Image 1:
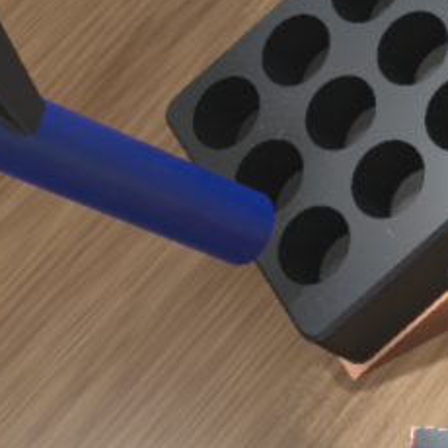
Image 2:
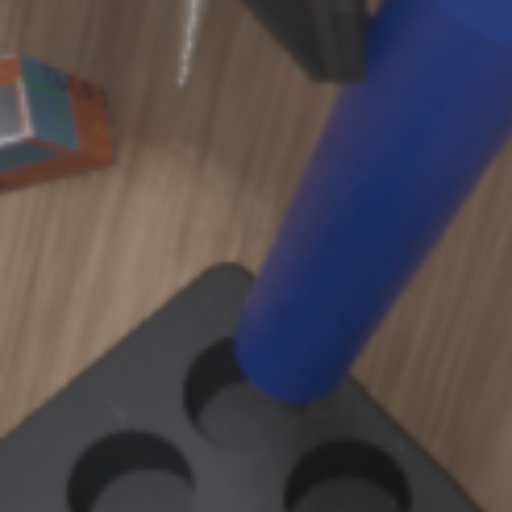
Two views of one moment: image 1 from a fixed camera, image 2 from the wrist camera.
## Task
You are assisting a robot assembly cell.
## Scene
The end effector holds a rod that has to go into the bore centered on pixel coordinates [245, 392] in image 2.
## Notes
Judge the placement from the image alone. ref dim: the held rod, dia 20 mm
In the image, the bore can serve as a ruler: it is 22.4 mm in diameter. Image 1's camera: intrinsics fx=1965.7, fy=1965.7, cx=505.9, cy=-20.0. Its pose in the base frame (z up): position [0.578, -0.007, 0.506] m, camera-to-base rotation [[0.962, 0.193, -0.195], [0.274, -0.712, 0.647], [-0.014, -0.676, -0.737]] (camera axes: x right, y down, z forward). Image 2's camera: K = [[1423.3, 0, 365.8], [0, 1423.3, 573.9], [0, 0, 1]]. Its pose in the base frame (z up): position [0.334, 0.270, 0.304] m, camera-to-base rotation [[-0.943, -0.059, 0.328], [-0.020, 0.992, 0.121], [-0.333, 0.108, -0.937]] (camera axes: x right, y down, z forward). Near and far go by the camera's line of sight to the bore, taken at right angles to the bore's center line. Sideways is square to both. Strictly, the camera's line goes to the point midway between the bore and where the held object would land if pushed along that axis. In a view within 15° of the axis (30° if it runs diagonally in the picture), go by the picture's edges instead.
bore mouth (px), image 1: (313, 245)
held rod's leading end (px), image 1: (246, 228)
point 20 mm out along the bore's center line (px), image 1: (275, 222)
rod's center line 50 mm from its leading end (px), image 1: (101, 168)
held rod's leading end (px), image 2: (294, 344)
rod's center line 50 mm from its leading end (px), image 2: (373, 202)
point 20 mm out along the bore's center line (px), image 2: (237, 349)
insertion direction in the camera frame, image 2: [-0.02, 0.23, 0.97]
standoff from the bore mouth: 18.8 mm
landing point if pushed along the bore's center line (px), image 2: (297, 385)
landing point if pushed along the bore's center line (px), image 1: (283, 250)
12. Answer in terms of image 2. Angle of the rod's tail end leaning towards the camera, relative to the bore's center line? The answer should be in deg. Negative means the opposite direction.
2
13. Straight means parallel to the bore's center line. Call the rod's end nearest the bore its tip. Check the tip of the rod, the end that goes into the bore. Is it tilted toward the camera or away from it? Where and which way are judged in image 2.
Away from it
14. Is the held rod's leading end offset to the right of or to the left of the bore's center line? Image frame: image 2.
right
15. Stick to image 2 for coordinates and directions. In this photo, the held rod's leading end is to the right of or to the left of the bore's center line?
right
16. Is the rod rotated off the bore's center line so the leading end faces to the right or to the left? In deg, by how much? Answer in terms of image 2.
left, 14°
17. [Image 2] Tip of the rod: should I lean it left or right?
Right.
